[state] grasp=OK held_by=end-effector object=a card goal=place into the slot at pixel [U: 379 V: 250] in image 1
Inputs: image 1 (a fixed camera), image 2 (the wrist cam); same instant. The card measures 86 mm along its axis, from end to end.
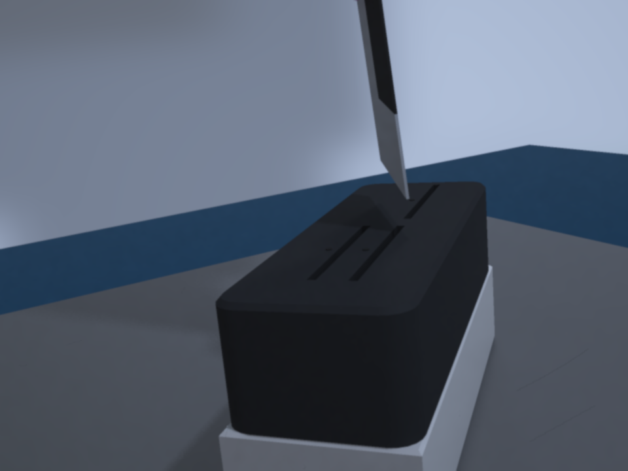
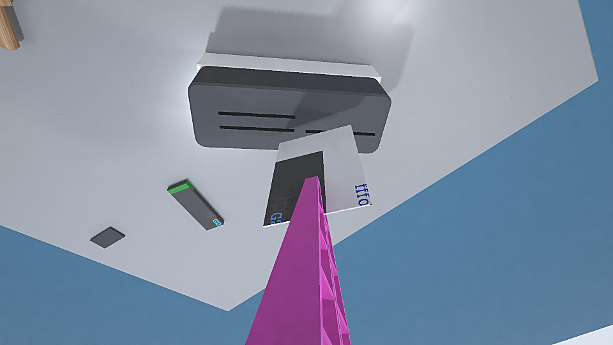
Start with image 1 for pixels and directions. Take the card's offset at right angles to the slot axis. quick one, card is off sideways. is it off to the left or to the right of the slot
to the right

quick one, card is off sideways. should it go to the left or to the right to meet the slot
to the left

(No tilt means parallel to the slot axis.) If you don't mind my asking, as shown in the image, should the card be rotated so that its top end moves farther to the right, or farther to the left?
Its top end should move 4° farther to the right.

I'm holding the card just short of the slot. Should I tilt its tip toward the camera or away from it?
Toward the camera.

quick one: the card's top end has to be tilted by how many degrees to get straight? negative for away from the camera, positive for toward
-5°

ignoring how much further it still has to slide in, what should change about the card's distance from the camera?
make it closer

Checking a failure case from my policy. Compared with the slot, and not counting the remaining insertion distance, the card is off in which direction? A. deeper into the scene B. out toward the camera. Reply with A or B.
A
